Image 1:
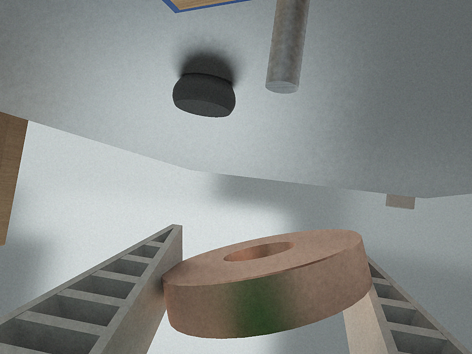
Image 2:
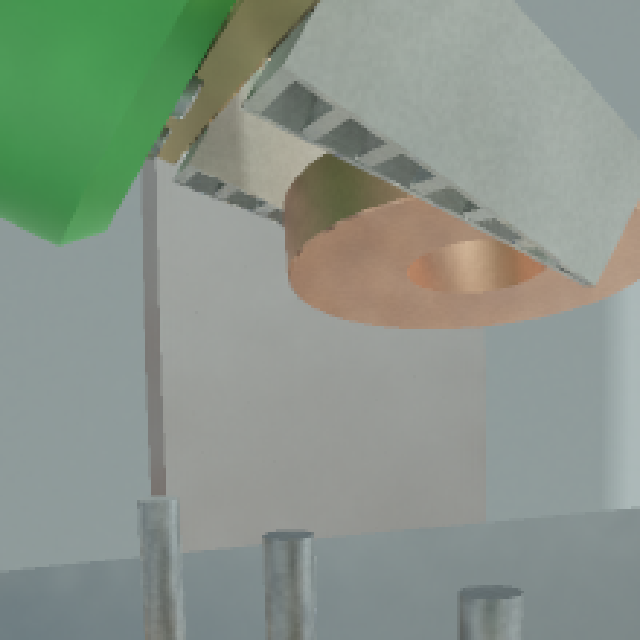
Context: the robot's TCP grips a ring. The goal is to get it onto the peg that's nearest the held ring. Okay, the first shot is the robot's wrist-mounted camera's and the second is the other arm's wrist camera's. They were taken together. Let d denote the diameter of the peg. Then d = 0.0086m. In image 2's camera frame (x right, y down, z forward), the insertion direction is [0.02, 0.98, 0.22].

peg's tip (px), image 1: [281, 87]
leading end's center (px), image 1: [259, 250]
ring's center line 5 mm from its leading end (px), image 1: [263, 271]
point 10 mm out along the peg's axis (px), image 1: [276, 125]
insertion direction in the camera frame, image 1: [0.14, -0.99, 0.07]
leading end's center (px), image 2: [478, 267]
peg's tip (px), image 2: [490, 592]
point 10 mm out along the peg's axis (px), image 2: [490, 516]
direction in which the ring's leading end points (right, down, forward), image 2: [0.08, 0.99, -0.12]
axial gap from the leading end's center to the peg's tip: 4.2 cm
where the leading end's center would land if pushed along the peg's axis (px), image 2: [479, 593]
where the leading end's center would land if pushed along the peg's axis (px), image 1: [281, 85]
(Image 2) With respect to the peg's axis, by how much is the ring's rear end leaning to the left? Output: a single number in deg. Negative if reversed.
6
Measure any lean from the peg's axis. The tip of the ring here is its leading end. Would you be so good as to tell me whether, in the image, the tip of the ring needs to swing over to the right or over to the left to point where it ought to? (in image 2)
It needs to swing 6° over to the left.
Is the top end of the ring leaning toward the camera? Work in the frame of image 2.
No
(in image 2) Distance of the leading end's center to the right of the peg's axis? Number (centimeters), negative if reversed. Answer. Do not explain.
-0.1
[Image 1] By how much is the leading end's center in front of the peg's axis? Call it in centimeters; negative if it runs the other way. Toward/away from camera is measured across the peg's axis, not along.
0.2
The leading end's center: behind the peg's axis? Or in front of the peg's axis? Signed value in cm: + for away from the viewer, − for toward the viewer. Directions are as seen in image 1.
-0.2
